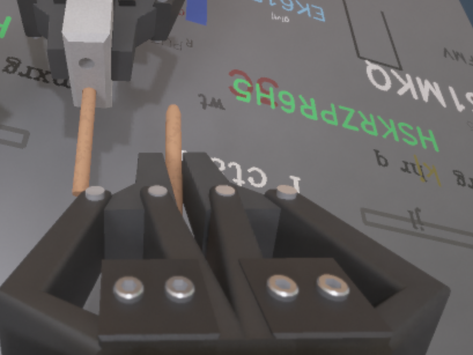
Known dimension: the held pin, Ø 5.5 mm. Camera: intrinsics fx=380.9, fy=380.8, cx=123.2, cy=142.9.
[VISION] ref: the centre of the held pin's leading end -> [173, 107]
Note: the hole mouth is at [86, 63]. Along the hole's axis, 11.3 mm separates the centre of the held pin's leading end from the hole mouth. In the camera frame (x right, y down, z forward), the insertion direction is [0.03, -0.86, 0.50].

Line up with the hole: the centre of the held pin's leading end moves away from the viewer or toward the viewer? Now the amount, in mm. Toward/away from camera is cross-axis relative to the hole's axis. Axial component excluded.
10.5 mm toward
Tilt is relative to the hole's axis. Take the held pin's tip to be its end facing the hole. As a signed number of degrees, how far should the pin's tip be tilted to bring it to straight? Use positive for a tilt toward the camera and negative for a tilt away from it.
+6°
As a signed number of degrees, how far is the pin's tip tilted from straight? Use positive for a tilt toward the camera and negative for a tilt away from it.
-6°
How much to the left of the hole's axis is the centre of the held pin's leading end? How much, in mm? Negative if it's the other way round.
-32.2
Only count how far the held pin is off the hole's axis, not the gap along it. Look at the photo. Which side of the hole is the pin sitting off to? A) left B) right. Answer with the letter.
B
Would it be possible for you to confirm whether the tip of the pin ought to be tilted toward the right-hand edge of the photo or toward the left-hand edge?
It ought to be tilted toward the left-hand edge.
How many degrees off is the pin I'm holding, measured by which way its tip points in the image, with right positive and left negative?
3°
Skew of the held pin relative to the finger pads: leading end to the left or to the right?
Right
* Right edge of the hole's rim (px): [94, 63]
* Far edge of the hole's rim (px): [87, 69]
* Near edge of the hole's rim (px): [85, 58]
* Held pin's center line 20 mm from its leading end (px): [173, 152]
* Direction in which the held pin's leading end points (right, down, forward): [0.07, -0.81, 0.59]
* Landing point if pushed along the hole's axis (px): [172, 84]
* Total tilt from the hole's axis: 6°
